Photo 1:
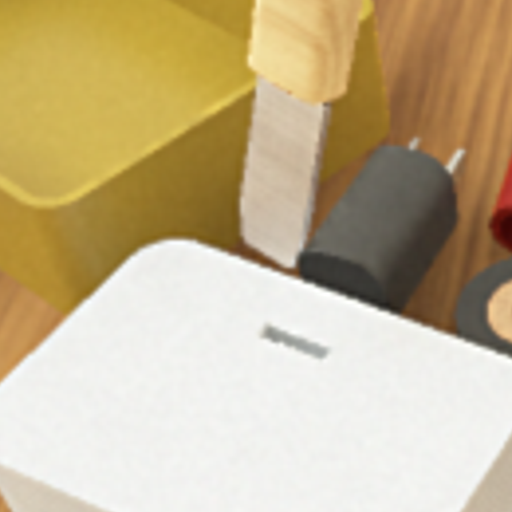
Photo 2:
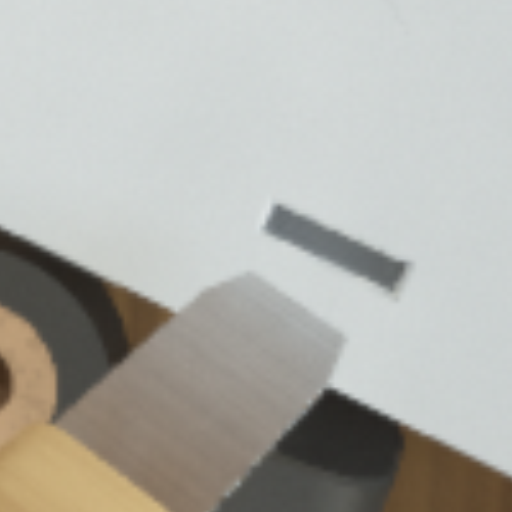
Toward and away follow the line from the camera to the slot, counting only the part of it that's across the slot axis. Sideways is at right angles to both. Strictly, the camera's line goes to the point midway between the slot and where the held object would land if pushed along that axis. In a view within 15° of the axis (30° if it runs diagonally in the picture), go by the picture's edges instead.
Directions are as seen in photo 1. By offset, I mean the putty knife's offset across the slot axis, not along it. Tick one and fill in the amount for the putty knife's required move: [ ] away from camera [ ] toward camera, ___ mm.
Away from camera, 1.5 mm
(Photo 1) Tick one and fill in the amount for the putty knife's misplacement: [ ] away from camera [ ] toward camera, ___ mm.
Toward camera, 1.5 mm
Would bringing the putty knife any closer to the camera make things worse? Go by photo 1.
Yes
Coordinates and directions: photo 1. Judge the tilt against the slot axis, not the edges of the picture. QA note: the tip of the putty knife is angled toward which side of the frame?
Left
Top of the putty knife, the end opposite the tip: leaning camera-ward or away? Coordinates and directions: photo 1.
Away
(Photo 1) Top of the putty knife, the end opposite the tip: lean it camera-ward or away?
Camera-ward
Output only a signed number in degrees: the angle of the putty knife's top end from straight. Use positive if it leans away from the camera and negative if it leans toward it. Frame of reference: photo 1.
3
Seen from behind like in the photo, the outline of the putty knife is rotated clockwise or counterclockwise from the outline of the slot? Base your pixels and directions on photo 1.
clockwise
